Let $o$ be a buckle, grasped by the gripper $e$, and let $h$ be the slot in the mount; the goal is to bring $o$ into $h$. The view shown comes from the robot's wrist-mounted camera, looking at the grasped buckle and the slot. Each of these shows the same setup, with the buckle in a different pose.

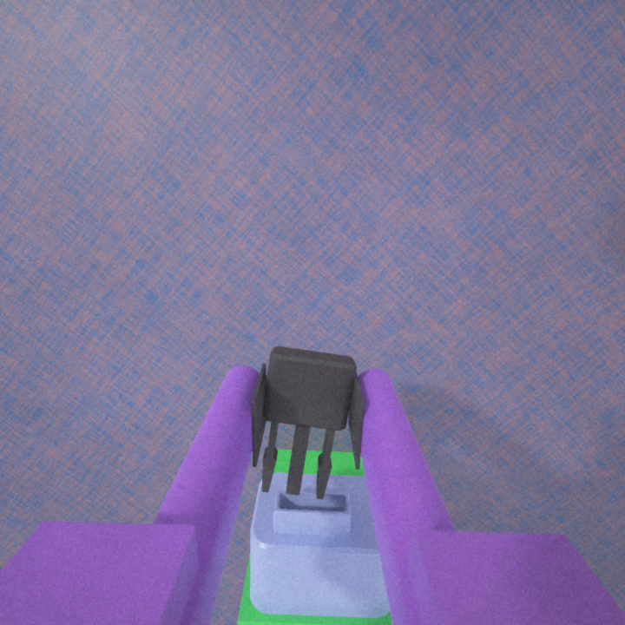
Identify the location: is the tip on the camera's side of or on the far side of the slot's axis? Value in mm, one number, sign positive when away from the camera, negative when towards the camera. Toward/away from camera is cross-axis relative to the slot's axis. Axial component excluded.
0.1

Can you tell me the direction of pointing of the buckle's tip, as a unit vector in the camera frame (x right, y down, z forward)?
[-0.15, 0.97, 0.21]

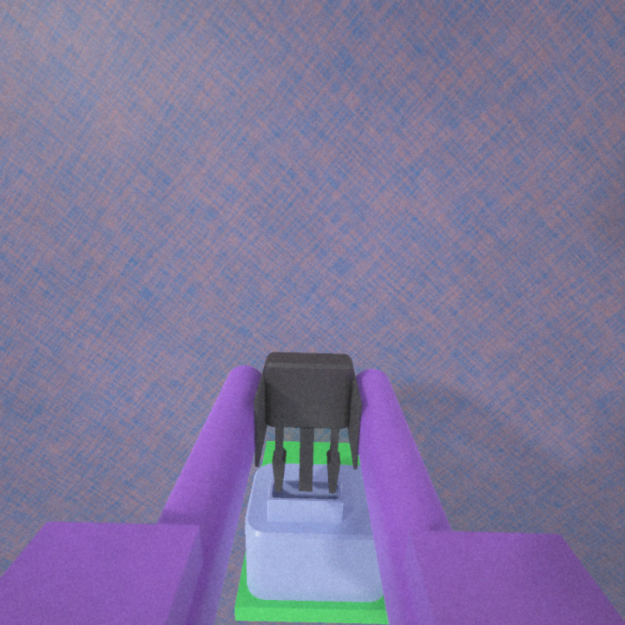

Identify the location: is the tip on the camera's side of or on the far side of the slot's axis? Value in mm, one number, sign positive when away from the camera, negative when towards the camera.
0.0

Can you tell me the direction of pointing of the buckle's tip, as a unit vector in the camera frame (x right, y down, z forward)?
[-0.03, 0.96, 0.29]

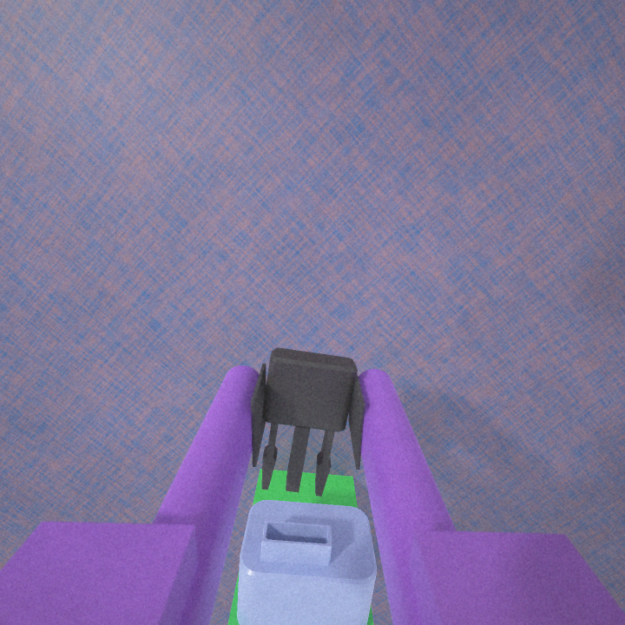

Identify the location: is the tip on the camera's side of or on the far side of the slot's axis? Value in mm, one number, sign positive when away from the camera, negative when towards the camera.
-4.4

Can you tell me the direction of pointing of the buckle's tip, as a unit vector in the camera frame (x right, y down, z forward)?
[-0.16, 0.95, 0.27]

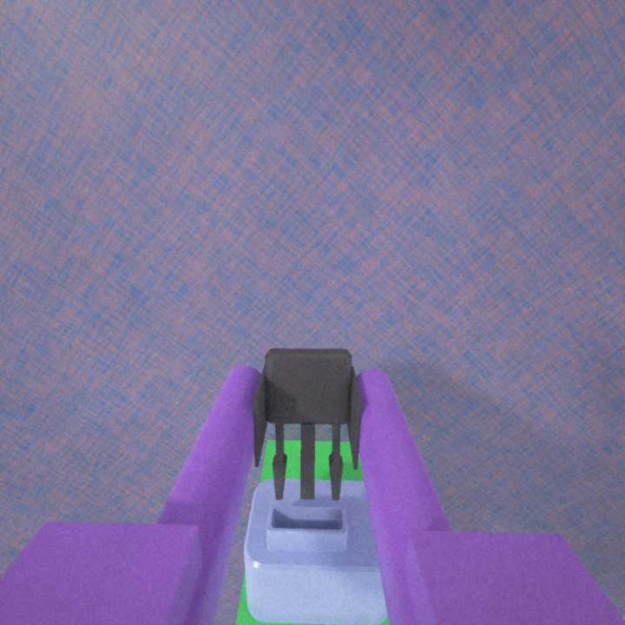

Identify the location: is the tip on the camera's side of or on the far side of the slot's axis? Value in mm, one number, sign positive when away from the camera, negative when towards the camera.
3.1

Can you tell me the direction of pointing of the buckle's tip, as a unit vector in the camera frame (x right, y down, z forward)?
[-0.01, 0.99, 0.11]

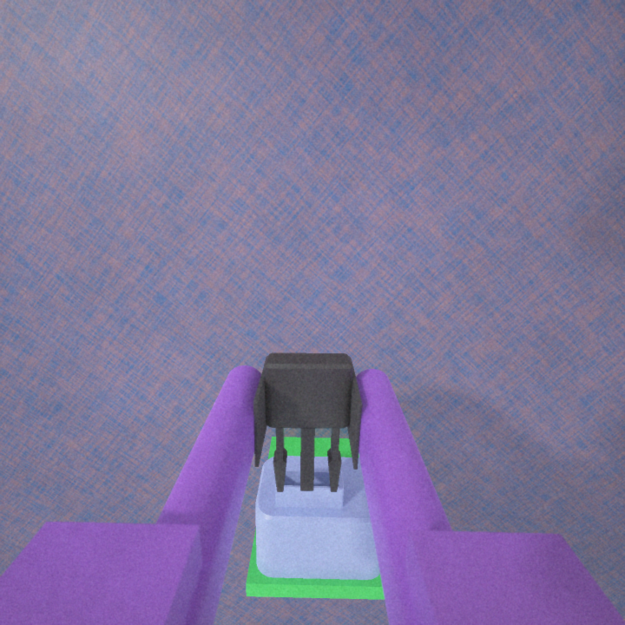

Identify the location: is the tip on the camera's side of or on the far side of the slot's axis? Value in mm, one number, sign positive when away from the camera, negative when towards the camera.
-11.8

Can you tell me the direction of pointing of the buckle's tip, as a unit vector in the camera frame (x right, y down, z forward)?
[-0.01, 0.95, 0.30]

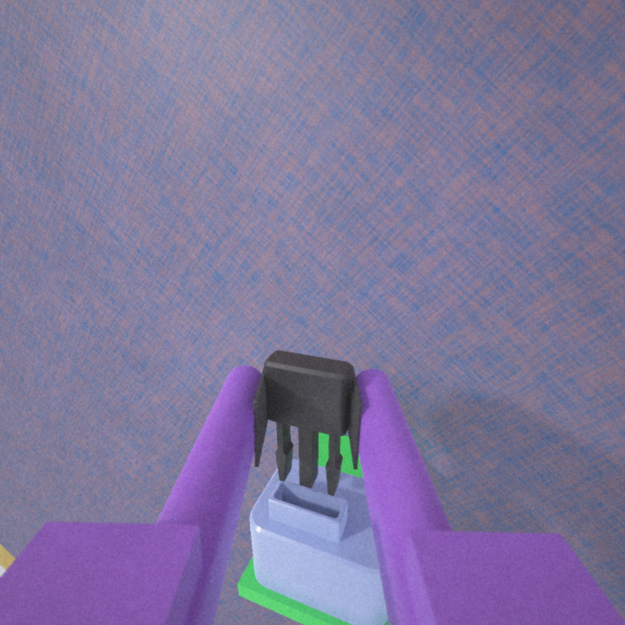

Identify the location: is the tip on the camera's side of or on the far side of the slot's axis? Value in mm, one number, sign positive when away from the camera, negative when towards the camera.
5.8

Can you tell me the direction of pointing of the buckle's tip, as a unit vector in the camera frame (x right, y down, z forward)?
[0.00, 0.93, 0.37]

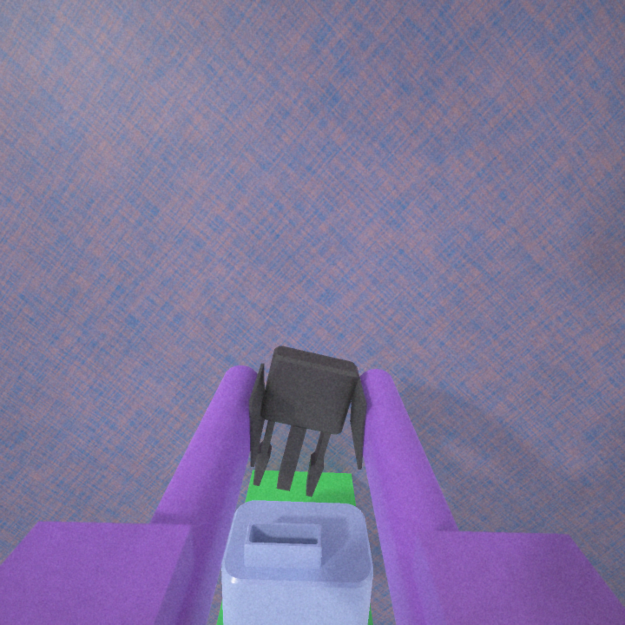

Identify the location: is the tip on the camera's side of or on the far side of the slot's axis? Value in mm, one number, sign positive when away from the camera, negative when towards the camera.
5.4

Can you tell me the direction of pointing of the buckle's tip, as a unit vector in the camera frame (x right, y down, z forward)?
[-0.24, 0.93, 0.27]
